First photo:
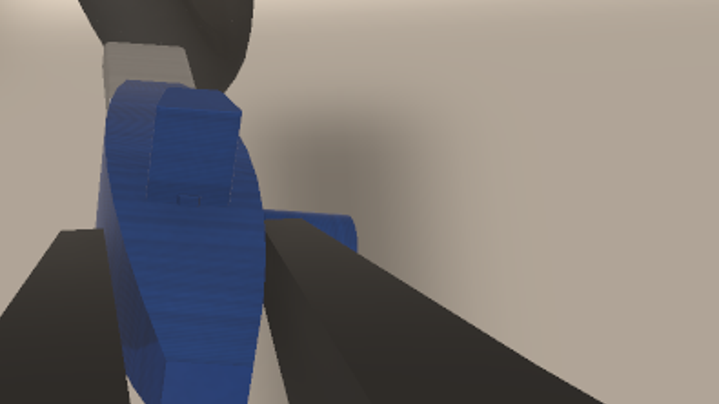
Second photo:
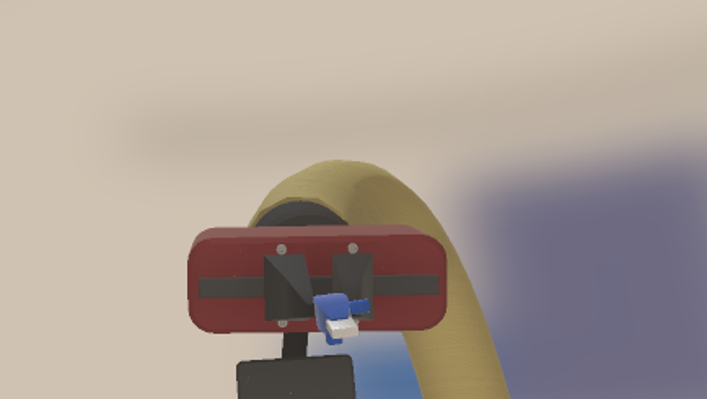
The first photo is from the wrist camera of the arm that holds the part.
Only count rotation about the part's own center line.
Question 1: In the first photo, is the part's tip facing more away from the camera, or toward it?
Away

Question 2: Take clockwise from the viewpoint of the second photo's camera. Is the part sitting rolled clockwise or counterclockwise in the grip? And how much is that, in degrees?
Counterclockwise, 7 degrees
